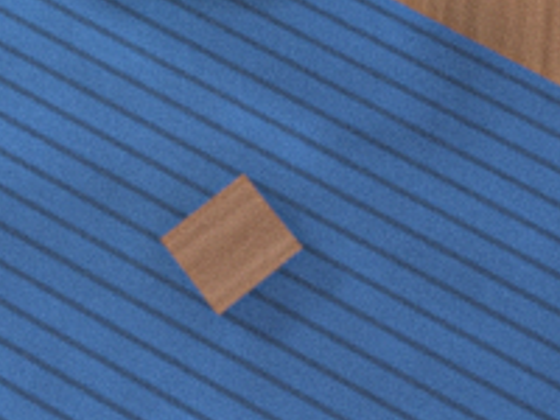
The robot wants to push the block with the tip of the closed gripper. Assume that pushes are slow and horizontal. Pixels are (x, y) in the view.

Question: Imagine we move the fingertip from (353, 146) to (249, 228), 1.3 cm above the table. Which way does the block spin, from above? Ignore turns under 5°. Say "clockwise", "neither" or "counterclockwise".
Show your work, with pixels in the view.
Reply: In the view, it goes mostly left.
The center of mass is at (230, 245).
The push's line passes through the center of mass.
Pushing left, through the center of mass, slides it with almost no turn.
Answer: neither
